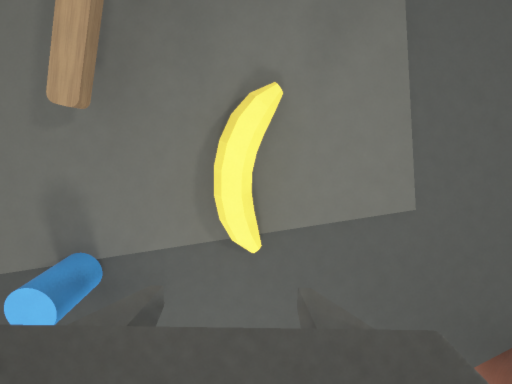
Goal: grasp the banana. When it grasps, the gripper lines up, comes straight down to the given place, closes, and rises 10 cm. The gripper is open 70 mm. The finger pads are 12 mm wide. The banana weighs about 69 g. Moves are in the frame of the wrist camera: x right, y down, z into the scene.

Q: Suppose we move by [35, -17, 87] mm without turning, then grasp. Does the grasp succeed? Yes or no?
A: No

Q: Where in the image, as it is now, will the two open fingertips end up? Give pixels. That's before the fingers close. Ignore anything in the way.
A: [239, 236] and [323, 237]
